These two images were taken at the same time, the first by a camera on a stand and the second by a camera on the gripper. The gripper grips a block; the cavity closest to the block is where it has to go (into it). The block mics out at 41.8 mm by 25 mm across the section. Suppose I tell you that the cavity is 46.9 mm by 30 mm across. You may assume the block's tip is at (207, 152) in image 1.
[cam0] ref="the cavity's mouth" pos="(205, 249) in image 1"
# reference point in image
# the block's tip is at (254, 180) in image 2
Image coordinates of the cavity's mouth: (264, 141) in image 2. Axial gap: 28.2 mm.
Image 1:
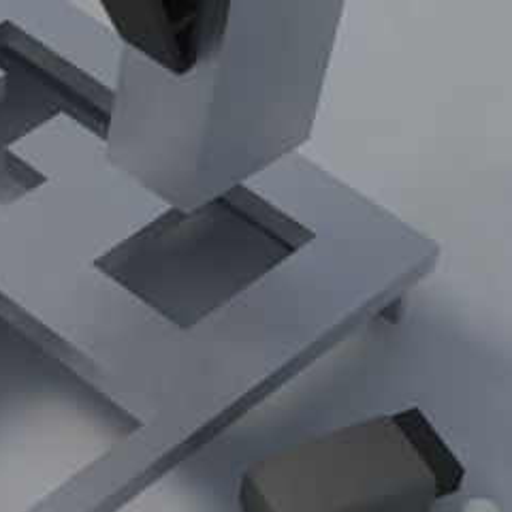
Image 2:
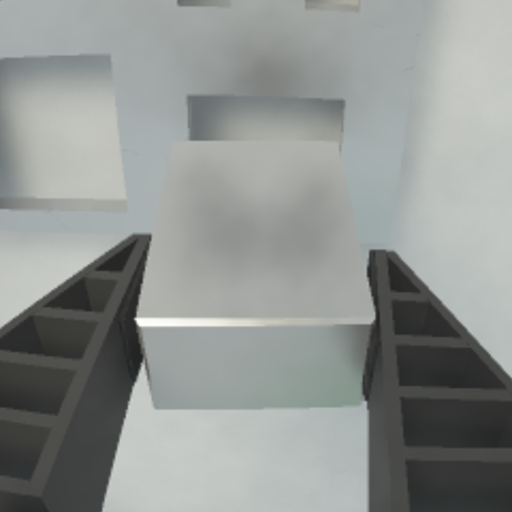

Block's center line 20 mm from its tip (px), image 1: (222, 78)
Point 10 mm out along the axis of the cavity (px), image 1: (210, 217)
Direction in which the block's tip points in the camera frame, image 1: [-0.08, 0.62, 0.78]
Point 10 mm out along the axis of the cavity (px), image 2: (262, 157)
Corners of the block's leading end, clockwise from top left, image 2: (176, 142), (333, 142), (327, 216), (182, 217)
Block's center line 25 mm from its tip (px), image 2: (255, 237)
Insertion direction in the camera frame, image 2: [-0.03, -0.62, 0.79]
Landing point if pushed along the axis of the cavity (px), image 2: (261, 132)
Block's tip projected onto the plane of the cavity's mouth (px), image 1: (192, 244)
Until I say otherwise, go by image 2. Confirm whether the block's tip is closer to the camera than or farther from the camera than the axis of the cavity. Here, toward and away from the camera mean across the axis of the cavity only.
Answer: Closer
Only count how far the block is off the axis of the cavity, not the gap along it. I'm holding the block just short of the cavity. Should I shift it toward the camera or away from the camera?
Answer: I should shift it away from the camera.
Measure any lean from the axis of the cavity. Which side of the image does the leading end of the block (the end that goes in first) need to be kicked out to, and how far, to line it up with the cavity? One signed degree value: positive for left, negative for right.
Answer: -4°
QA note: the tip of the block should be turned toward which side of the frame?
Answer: Right
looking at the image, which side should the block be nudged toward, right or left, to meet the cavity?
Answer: right
